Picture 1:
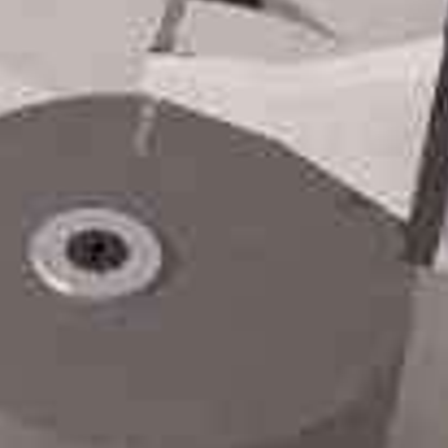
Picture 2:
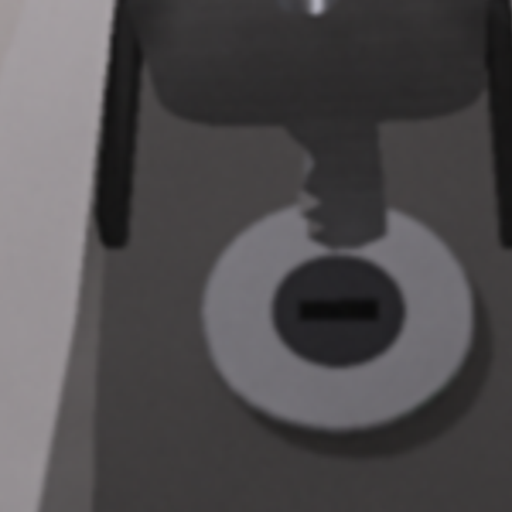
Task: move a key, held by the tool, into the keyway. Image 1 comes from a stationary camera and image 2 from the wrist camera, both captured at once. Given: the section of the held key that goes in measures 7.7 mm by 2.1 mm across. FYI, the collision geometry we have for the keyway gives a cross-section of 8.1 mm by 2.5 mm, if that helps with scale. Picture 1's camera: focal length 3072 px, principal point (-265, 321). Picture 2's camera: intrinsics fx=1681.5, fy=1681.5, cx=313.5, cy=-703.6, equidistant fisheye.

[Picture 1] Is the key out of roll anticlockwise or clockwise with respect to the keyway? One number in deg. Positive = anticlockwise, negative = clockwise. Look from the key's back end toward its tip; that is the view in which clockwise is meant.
0
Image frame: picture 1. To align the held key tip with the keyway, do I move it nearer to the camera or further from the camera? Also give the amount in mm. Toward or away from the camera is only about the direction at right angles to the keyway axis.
0.5 mm further
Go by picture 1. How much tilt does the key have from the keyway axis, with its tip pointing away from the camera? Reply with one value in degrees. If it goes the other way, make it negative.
5
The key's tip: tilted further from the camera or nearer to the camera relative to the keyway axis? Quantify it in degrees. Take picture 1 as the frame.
5 degrees further
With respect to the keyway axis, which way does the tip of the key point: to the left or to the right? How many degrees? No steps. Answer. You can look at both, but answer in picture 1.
5 degrees left
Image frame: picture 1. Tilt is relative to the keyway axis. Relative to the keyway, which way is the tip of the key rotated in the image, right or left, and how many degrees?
Left, 5 degrees
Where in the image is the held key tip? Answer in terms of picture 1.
(137, 155)
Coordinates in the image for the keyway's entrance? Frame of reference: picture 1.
(97, 251)
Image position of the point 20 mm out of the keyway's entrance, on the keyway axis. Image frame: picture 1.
(105, 179)
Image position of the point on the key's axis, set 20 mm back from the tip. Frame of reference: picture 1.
(155, 85)
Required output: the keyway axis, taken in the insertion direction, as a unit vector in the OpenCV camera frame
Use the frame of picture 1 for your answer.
[0.00, 0.73, 0.69]
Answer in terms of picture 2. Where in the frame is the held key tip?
(344, 238)
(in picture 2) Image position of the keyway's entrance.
(338, 310)
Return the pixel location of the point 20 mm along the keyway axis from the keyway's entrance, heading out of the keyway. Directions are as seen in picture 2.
(340, 221)
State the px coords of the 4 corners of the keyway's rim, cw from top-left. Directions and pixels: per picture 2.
(298, 299), (378, 299), (378, 320), (298, 321)
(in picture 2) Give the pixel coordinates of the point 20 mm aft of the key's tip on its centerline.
(329, 143)
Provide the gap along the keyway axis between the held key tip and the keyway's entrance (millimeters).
27.7
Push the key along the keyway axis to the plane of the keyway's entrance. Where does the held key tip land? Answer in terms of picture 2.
(340, 362)
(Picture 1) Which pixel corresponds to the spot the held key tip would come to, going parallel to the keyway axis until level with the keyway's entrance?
(126, 255)
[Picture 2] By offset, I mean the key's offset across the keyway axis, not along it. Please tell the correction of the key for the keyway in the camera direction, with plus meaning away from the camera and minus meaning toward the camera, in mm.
+6.1 mm
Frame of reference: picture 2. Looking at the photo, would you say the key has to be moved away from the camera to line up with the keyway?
Yes
